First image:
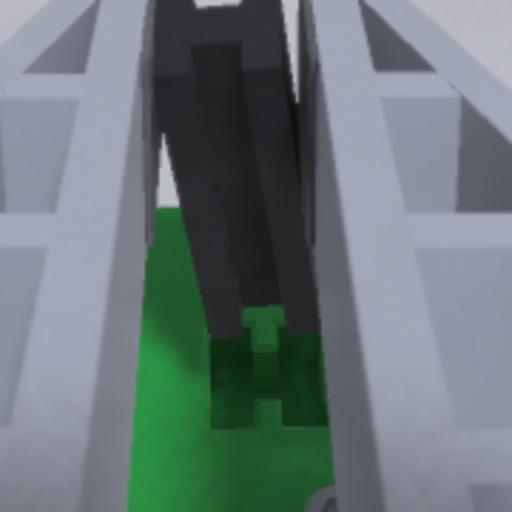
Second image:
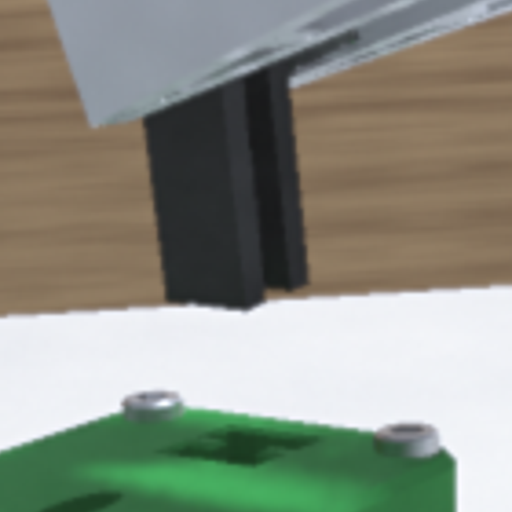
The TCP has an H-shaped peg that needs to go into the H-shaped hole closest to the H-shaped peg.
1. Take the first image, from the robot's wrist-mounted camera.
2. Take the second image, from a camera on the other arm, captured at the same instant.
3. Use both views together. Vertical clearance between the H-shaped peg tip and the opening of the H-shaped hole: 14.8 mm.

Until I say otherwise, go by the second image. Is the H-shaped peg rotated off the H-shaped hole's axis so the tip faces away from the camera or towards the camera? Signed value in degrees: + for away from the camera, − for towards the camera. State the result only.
5
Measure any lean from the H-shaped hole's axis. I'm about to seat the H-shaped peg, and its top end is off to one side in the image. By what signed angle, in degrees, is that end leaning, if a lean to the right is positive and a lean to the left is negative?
-3°
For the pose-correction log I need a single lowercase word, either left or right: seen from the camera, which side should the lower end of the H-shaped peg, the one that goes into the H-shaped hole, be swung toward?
left
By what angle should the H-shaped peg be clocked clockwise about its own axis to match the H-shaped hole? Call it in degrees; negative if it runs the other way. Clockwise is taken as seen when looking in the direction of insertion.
-1
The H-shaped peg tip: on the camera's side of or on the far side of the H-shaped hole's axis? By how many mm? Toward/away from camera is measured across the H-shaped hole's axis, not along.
Camera's side, 0.5 mm
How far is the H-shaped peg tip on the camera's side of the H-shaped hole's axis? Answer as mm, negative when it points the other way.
0.5
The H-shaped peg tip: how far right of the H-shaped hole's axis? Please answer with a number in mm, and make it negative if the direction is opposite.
0.6
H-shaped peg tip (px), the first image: [264, 288]
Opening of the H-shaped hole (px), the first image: [266, 372]
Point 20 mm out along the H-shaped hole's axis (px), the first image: [264, 246]
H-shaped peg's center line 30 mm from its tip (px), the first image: [222, 62]
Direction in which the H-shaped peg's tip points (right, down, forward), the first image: [0.14, 0.74, 0.66]
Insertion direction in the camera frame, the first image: [0.04, 0.75, 0.66]
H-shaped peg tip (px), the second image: [238, 293]
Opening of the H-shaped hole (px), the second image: [241, 445]
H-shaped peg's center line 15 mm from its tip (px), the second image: [220, 134]
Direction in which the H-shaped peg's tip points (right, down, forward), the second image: [0.09, 0.91, 0.41]
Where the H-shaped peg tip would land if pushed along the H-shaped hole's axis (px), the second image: [246, 446]
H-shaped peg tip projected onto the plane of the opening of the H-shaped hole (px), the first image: [266, 379]
